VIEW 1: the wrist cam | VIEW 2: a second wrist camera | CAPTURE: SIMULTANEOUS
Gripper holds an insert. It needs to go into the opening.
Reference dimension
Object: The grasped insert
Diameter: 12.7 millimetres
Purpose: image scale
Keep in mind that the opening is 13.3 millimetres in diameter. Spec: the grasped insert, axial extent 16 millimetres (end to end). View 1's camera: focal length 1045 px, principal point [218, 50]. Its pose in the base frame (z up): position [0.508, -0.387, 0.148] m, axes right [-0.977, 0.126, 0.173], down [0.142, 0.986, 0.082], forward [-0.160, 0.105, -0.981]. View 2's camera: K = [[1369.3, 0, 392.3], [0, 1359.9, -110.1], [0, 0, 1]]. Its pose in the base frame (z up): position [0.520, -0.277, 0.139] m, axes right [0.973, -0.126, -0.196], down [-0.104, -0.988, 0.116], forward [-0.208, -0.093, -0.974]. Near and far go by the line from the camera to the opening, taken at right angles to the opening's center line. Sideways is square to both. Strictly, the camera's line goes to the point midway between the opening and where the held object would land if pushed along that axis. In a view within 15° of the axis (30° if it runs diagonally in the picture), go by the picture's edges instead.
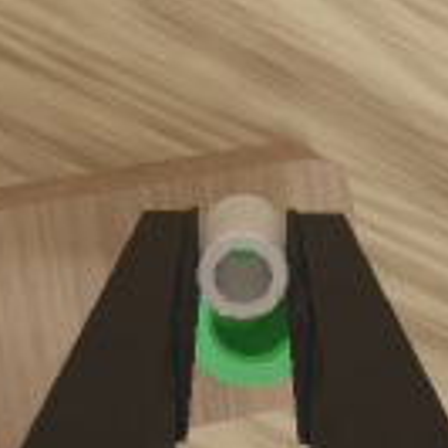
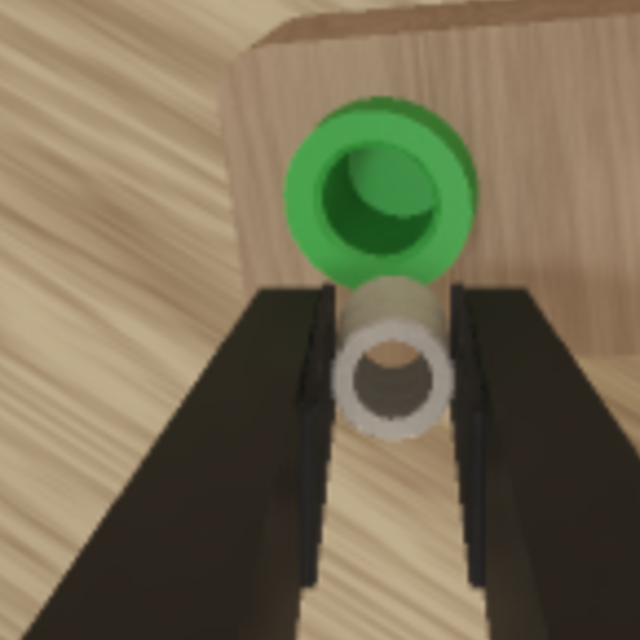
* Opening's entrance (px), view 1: [254, 317]
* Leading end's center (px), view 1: [242, 234]
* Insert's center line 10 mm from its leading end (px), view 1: [242, 260]
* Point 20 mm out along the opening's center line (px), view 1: [284, 365]
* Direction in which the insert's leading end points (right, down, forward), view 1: [0.02, -0.20, 0.98]
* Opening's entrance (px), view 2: [376, 203]
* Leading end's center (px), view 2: [392, 331]
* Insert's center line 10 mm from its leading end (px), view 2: [392, 361]
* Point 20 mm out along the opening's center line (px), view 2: [335, 270]
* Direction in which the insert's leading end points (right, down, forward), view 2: [0.00, 0.00, 1.00]
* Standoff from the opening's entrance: 2.8 mm
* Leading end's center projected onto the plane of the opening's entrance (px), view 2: [397, 320]
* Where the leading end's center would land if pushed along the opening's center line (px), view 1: [239, 229]

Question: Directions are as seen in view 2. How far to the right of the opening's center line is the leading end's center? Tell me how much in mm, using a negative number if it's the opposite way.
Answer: 8.5

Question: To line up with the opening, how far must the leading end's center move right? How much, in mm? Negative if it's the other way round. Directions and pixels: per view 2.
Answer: -8.5

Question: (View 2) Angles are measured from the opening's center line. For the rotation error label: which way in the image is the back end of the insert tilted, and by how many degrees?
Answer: Right, 7°

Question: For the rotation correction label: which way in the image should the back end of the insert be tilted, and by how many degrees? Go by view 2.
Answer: Left, 7°

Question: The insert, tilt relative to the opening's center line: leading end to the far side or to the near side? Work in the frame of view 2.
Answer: Far side

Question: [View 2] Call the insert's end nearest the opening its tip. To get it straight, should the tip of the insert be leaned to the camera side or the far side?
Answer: Lean it 11° to the camera side.

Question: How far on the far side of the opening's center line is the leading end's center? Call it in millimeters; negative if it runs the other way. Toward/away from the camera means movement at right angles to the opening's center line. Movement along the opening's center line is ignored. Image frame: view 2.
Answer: 11.4

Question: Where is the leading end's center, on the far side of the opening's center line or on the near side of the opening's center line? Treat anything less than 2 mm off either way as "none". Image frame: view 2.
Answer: Far side

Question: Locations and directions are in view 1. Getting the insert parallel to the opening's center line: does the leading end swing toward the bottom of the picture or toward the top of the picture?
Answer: Down

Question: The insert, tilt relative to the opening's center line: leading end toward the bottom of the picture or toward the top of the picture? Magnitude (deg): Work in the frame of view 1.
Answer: 7 degrees up
